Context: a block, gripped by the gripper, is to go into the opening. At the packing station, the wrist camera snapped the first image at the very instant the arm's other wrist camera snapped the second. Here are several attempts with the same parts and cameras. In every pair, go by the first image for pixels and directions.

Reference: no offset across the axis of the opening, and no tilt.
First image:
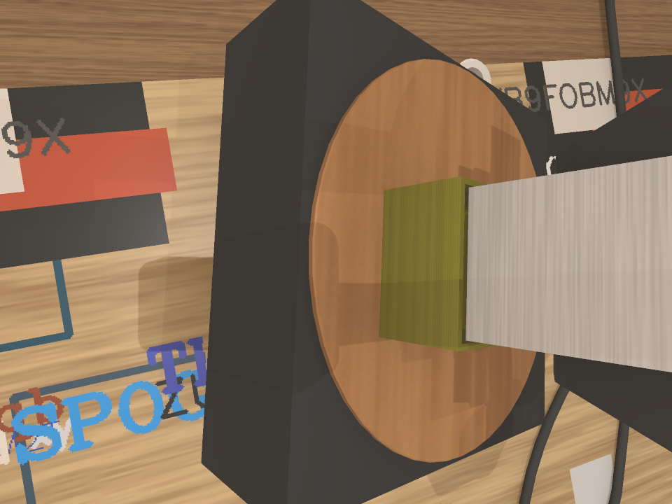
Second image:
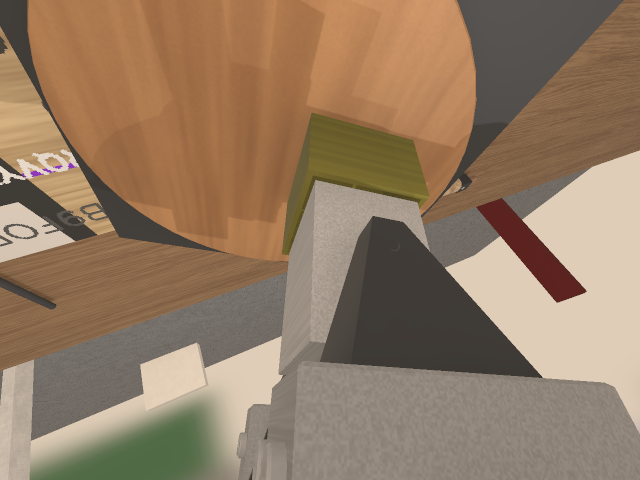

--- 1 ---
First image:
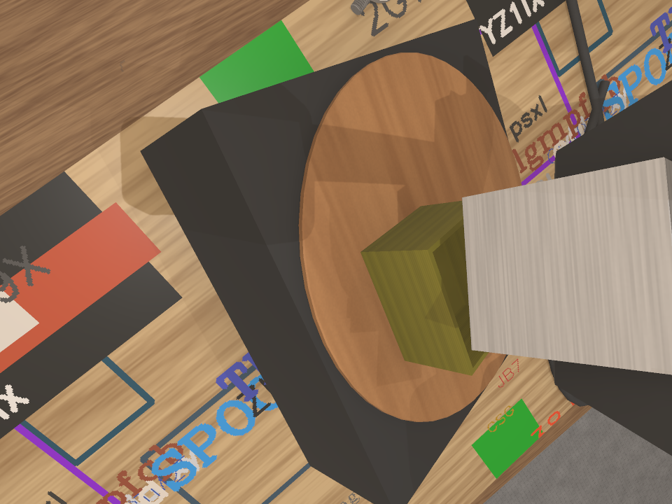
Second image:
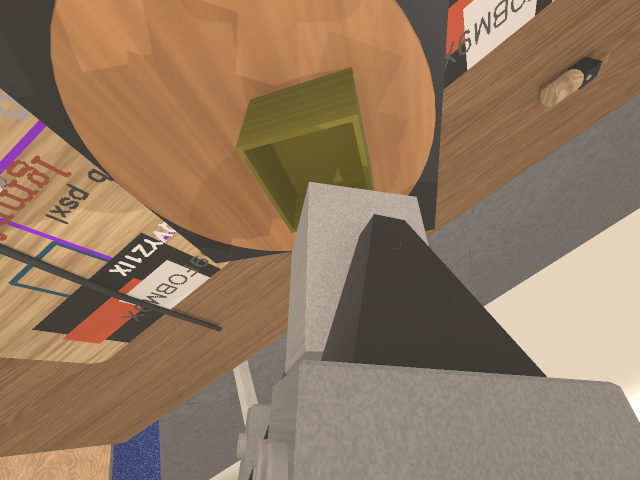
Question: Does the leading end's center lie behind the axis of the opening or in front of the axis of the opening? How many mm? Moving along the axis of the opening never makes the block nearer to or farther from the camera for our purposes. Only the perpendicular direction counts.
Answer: in front, 9.7 mm
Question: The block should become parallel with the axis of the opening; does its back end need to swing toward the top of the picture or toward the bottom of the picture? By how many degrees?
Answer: down, 3 degrees
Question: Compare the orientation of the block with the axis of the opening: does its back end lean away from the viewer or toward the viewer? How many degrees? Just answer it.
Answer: toward, 2 degrees
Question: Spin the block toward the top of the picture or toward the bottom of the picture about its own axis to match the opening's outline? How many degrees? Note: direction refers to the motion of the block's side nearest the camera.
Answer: down, 29 degrees
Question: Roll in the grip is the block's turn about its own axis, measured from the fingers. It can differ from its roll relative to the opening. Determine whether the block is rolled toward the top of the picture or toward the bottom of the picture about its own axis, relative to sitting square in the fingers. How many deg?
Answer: down, 4 degrees
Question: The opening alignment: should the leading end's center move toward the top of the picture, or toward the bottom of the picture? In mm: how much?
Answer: down, 3.4 mm

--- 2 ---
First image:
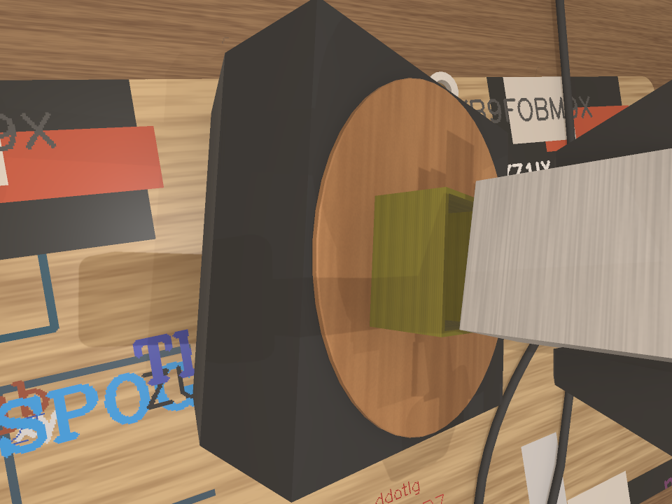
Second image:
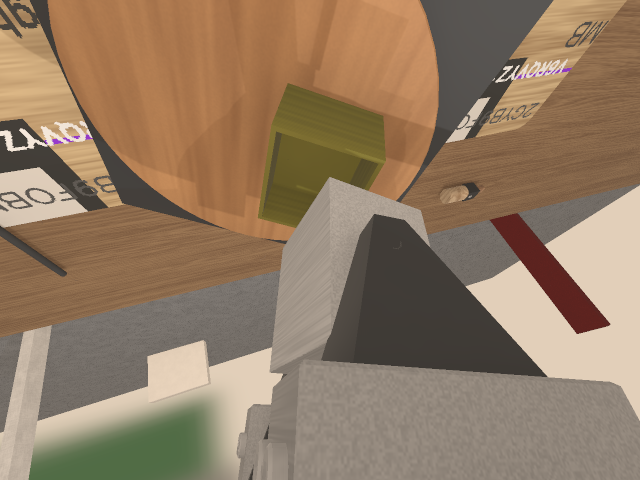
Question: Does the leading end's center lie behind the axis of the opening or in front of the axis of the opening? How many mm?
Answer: in front, 11.5 mm
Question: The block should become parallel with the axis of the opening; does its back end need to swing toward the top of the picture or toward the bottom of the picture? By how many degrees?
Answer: down, 1 degree
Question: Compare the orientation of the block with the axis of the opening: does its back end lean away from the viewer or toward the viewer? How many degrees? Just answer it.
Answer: toward, 6 degrees
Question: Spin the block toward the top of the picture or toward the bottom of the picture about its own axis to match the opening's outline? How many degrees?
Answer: down, 9 degrees
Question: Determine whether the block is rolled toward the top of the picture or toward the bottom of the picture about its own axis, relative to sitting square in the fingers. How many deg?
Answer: up, 9 degrees
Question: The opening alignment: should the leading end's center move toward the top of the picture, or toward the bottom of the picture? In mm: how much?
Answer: up, 0.3 mm

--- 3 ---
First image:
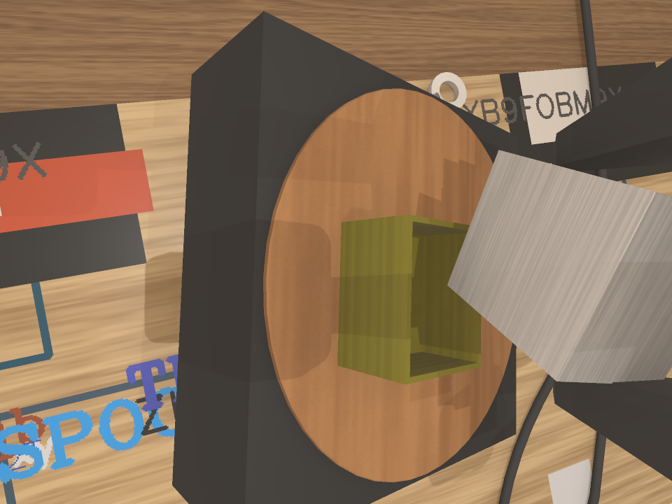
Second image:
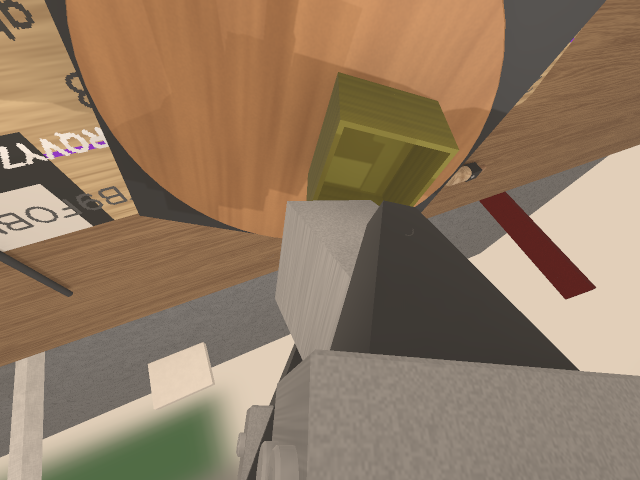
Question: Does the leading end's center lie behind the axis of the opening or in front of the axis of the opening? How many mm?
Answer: behind, 11.3 mm
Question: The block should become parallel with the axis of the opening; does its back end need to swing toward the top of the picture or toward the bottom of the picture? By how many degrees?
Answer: up, 24 degrees
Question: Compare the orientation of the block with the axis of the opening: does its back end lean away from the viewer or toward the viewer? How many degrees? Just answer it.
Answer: toward, 23 degrees
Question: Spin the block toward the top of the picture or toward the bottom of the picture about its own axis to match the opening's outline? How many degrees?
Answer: down, 1 degree
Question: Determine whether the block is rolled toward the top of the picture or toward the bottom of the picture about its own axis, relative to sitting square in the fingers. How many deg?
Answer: up, 5 degrees
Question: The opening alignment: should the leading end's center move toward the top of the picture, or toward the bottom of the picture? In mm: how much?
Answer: down, 17.0 mm

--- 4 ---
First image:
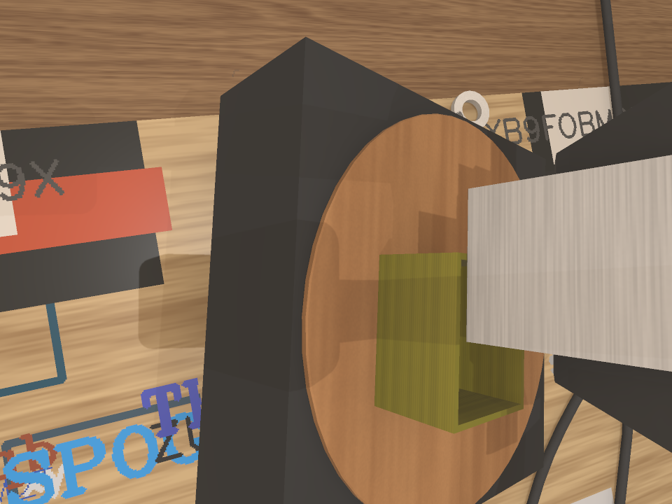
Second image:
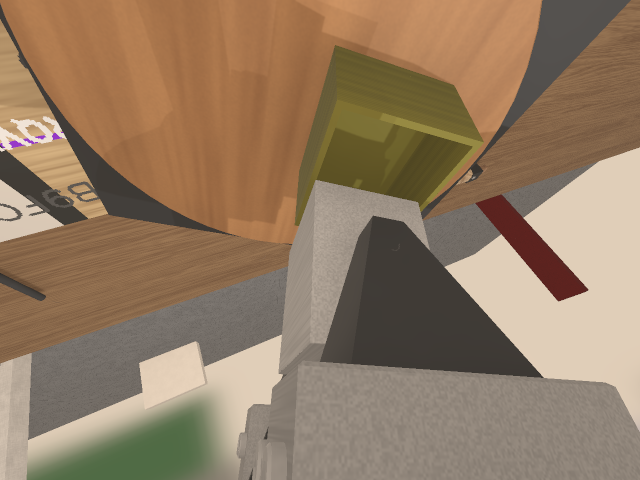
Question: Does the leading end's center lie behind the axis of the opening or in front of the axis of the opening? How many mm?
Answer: behind, 0.4 mm
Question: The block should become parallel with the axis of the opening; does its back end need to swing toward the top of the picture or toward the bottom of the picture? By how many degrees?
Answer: 0 degrees
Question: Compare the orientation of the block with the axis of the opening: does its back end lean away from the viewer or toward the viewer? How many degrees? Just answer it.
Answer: 0 degrees
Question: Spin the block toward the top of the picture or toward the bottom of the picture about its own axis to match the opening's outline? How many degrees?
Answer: 0 degrees
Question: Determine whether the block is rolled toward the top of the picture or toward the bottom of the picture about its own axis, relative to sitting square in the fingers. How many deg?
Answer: 0 degrees
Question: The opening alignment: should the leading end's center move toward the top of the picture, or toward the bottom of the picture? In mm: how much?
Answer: down, 17.1 mm
